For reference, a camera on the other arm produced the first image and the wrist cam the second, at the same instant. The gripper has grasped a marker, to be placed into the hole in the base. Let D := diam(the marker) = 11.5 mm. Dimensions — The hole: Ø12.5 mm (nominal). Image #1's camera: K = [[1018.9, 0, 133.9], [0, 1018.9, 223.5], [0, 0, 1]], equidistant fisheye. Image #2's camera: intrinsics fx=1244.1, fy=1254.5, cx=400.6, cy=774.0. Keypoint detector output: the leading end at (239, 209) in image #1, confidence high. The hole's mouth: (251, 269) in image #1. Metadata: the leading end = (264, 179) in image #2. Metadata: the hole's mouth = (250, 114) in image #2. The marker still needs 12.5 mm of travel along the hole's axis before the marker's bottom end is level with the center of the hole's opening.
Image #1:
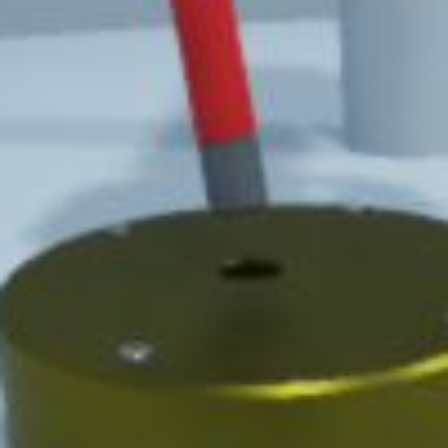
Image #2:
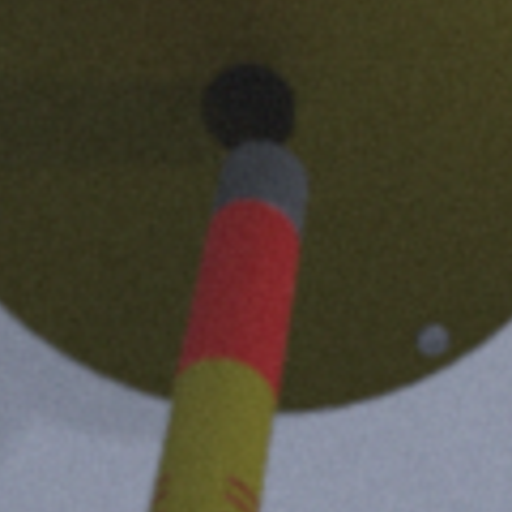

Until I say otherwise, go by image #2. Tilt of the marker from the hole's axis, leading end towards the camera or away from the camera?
towards

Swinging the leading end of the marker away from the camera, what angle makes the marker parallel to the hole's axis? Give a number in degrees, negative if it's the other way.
3

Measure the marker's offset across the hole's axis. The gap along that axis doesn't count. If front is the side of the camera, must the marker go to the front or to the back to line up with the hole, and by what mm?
To the front, 2.5 mm.

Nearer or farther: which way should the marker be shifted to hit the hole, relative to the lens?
Nearer

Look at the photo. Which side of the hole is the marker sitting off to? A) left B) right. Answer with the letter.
B

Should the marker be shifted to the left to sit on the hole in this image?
Yes
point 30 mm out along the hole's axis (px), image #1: (243, 115)
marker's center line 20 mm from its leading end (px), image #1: (220, 104)
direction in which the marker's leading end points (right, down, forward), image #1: [0.19, 0.97, 0.14]
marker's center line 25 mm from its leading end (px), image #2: (243, 296)
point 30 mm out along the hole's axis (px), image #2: (263, 233)
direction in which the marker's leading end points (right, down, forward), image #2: [0.04, -0.83, 0.55]
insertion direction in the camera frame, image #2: [-0.13, -0.80, 0.59]
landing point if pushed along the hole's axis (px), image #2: (259, 132)
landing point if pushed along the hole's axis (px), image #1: (242, 273)

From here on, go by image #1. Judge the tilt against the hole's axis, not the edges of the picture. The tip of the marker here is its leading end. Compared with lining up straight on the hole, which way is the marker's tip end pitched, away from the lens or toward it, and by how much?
Toward the lens, 7°

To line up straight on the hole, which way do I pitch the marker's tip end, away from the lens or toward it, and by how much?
Away from the lens, 7°
